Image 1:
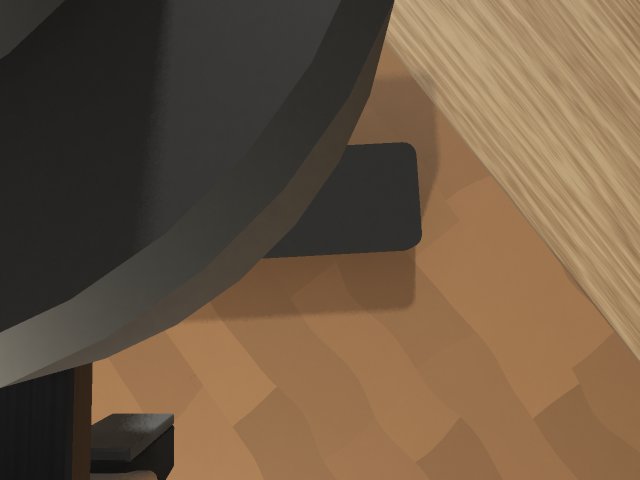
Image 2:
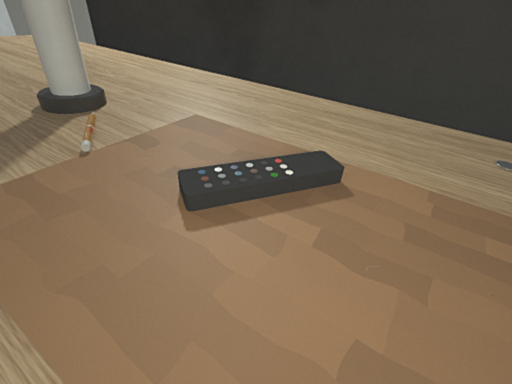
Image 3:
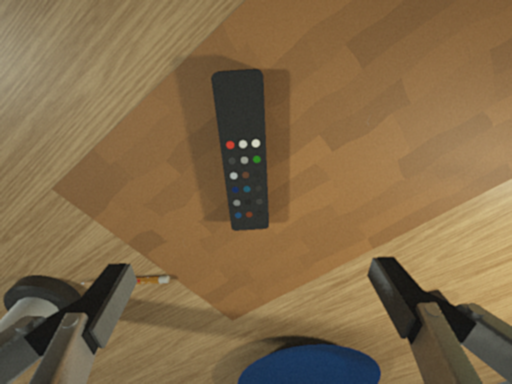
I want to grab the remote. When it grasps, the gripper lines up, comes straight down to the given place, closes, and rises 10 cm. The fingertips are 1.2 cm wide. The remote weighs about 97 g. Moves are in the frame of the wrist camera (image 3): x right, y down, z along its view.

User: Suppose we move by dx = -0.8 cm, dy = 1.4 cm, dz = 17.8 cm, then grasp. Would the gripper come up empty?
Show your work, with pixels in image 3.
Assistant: Open fingertips: (203, 234) and (293, 232)
Their height above the table: 1.1 cm
Way in: clear.
Between the pads: nothing. They close 0.4 cm to the side of it.
Answer: Yes
